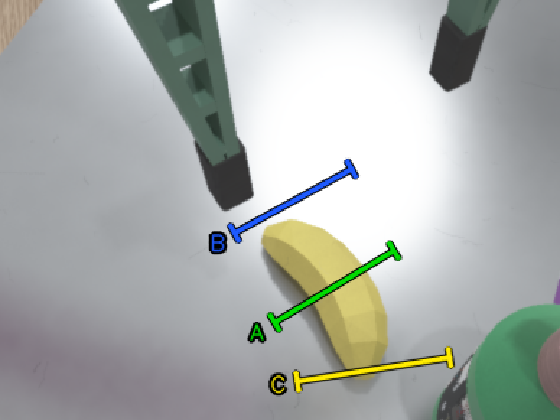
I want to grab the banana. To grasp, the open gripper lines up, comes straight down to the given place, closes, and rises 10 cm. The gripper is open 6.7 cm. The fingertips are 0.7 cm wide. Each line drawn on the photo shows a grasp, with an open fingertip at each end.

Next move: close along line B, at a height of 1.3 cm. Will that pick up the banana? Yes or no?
No
